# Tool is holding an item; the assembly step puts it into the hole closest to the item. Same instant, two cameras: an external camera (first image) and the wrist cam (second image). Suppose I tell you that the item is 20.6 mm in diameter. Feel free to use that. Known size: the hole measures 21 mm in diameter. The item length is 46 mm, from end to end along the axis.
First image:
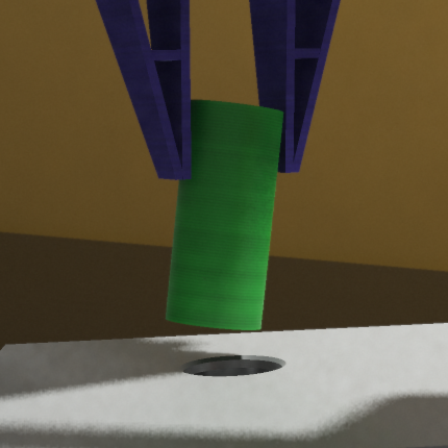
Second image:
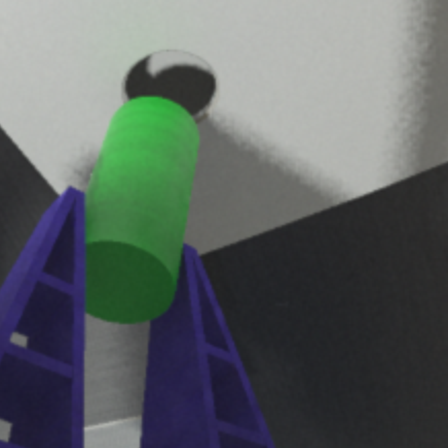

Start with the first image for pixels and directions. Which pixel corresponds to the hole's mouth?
[232, 365]
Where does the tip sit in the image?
[213, 323]
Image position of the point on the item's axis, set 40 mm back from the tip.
[232, 136]
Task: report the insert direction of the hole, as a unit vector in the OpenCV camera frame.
[0.03, 0.98, 0.20]
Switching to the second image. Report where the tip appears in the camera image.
[153, 136]
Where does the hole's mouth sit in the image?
[170, 91]
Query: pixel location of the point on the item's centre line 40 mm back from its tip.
[122, 259]
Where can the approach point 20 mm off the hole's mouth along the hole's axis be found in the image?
[172, 149]
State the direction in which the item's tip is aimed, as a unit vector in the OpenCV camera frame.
[0.18, -0.56, 0.81]
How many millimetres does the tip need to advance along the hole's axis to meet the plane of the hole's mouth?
8.1 mm
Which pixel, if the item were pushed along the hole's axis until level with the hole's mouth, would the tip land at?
[153, 114]
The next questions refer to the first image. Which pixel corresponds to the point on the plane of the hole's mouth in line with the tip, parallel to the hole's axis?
[215, 360]
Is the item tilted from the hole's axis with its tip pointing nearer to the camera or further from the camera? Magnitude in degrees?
Nearer, 4°
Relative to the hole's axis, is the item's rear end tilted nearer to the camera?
No
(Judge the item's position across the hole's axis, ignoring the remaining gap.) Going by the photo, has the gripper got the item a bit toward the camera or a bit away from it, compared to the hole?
A bit away from the camera, 6.6 mm.
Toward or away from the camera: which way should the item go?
Toward the camera
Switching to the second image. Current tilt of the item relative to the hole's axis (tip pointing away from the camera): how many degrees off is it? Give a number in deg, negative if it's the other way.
6
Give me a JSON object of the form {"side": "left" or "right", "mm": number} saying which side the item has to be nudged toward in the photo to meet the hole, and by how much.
{"side": "right", "mm": 4.1}
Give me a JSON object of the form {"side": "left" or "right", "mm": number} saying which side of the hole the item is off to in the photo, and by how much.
{"side": "left", "mm": 4.1}
